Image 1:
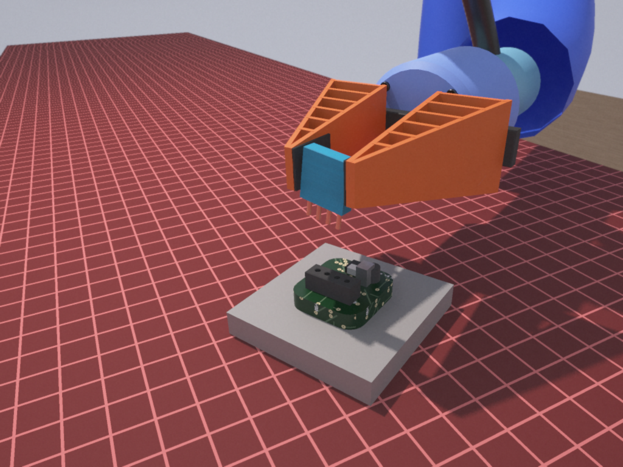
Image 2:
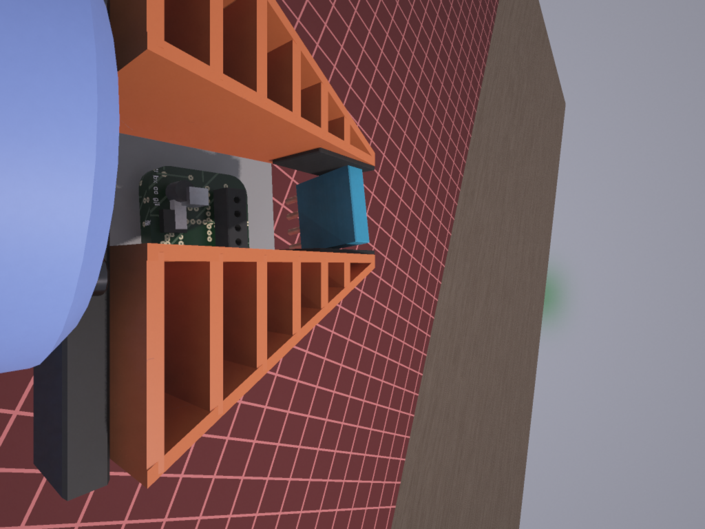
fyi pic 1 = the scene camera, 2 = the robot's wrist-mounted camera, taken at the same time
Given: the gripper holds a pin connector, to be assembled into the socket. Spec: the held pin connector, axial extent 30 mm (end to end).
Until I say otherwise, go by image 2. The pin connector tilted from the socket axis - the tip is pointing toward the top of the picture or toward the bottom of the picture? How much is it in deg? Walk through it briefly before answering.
Tip at (289, 224)
20 mm back along its center line: (333, 211)
If it were straight, that would be at (335, 220)
The difference has a component of 8.8 px toward the top of the picture
At about 3.44 px/mm, that's 8.8 / 3.44 = 2.6 mm
Its tail end leans asin(2.6 / 20) = 7° that way, so its tip points toward the bottom of the picture
Final answer: down, 7 degrees
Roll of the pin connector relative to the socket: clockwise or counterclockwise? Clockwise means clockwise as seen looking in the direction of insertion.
clockwise
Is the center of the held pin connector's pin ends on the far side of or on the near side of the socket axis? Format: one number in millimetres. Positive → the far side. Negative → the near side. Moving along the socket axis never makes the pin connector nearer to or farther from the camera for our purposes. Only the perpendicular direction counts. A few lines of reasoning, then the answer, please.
Image 2: tip at (289, 224), socket at (238, 220)
Image 1: tip at (323, 221), socket at (332, 275)
Let g be the gap along the axis, d the offset away from image 2's camera, and s the offset downward in image 2
s ≈ 3.2 mm
In image 2 it looks 15.7 mm out along the axis: 0.57 g + 0.82 d - 0.02 s = 15.7
In image 1 it looks 22.0 mm out along the axis: 0.84 g - 0.48 d + 0.25 s = 22.0
Solving: g = 25.9 mm, d = 1.2 mm
Final answer: 1.2
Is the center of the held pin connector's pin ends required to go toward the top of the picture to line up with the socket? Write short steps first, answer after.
Tip at (289, 224), socket at (238, 220)
Gap along the axis ≈ 25.9 mm
Pushed straight in, it lands at (242, 229)
Its miss has a component of 8.9 px toward the bottom of the picture
Scale that way ≈ 2.75 px/mm
Offset = 8.9 / 2.75 = 3.2 mm
Final answer: yes
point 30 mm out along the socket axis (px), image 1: (331, 212)
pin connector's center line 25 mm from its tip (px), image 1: (329, 164)
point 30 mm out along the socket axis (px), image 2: (293, 214)
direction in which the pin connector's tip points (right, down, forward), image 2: [-0.76, 0.13, 0.64]
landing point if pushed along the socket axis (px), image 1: (324, 274)
